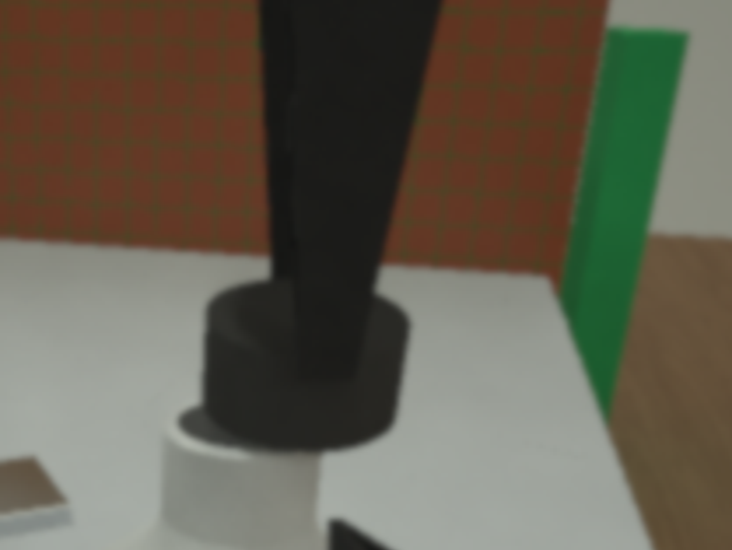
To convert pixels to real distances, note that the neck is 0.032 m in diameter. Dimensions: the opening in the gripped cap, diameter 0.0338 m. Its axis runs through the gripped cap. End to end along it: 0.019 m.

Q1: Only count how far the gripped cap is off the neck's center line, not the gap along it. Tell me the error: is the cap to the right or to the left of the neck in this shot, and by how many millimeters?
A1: To the right, 11 millimeters
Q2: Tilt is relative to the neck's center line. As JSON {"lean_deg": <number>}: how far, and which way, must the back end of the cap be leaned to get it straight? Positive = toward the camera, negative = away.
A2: {"lean_deg": -6.8}
